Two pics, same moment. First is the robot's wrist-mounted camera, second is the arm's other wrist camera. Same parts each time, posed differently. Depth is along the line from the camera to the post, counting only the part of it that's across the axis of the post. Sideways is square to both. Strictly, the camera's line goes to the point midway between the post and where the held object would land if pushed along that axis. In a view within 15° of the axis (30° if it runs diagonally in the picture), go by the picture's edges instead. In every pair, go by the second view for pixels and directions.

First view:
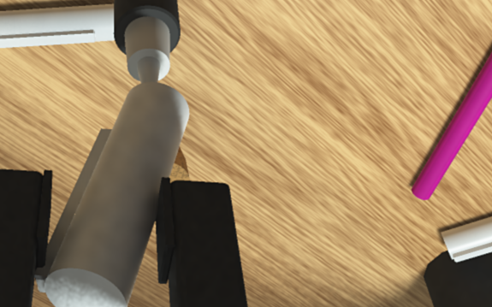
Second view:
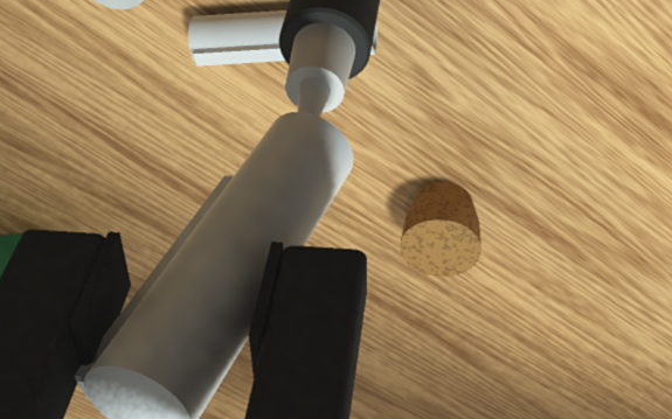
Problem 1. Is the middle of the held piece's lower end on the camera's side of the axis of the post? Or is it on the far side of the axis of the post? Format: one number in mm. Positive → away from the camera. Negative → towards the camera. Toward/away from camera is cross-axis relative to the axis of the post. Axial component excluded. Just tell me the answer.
0
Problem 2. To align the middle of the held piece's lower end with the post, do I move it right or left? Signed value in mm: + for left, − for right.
2
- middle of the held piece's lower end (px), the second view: [312, 147]
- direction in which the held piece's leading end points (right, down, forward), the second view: [0.27, -0.61, 0.75]

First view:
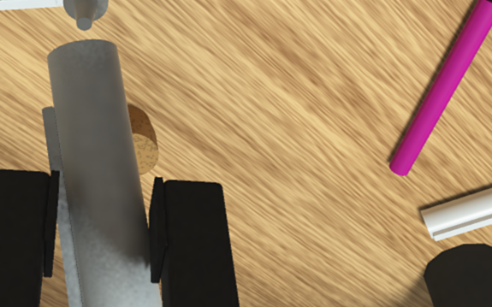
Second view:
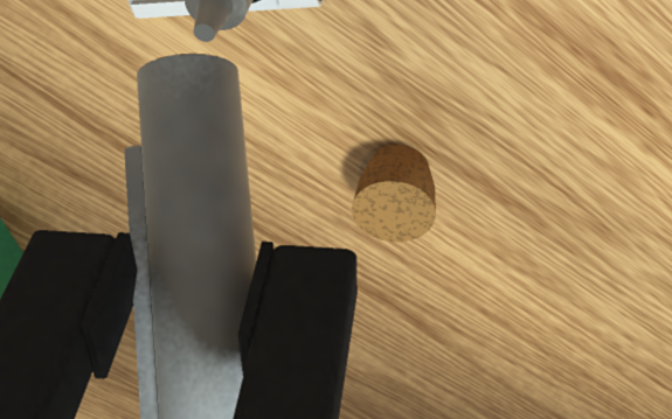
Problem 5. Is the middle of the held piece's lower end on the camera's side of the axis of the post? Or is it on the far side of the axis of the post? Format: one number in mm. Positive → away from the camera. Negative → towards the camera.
0
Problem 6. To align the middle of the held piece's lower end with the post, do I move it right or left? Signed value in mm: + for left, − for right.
0
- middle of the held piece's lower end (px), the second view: [188, 71]
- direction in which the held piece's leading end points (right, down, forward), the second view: [-0.16, -0.95, 0.28]

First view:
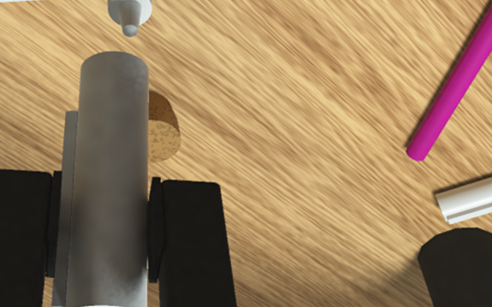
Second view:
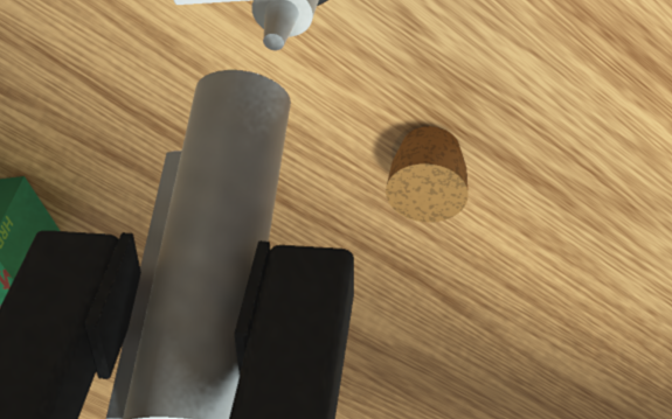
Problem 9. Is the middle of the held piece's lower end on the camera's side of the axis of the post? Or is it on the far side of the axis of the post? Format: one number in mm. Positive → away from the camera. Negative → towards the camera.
4
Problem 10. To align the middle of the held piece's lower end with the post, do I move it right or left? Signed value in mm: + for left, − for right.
-2
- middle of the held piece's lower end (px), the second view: [243, 95]
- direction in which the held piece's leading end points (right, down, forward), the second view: [0.03, -0.86, 0.51]

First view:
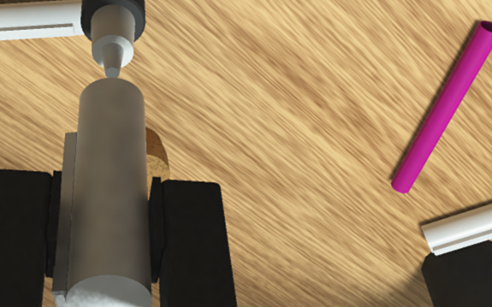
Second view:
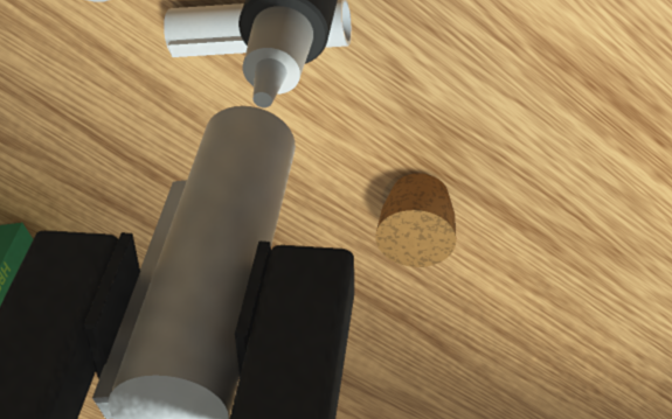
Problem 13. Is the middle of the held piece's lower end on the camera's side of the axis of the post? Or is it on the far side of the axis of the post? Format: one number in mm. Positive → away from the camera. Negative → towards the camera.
0
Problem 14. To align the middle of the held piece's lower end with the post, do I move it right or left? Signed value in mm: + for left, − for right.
0
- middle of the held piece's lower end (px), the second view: [250, 140]
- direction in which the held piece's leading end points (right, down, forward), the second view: [0.00, -0.64, 0.77]

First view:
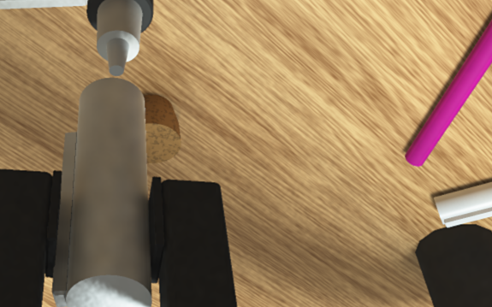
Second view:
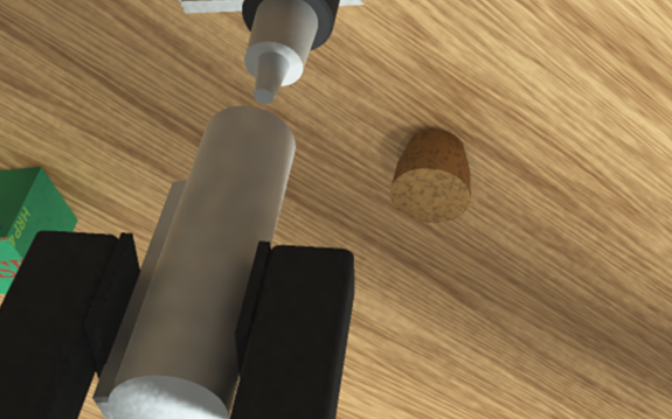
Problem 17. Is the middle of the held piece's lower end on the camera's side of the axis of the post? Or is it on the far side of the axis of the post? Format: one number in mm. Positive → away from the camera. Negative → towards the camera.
2
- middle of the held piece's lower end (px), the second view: [250, 140]
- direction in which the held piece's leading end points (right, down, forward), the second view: [0.00, -0.64, 0.77]
